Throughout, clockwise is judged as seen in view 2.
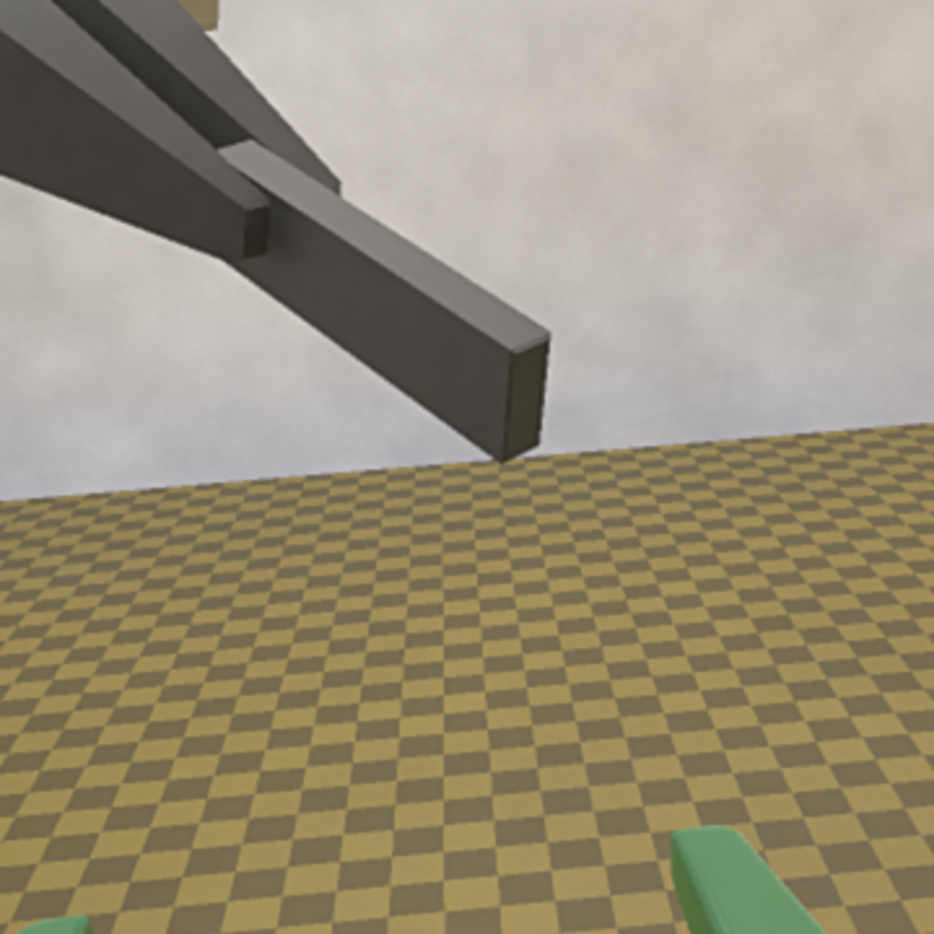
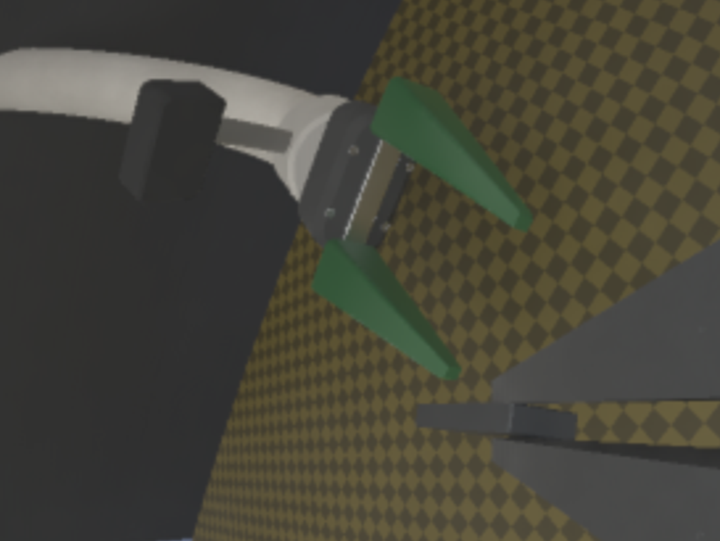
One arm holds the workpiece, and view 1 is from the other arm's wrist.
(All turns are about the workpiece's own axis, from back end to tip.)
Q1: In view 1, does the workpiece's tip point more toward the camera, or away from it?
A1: Toward
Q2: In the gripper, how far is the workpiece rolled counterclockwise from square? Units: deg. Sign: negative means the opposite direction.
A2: -8.7
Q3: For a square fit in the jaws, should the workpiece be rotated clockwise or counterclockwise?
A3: Counterclockwise
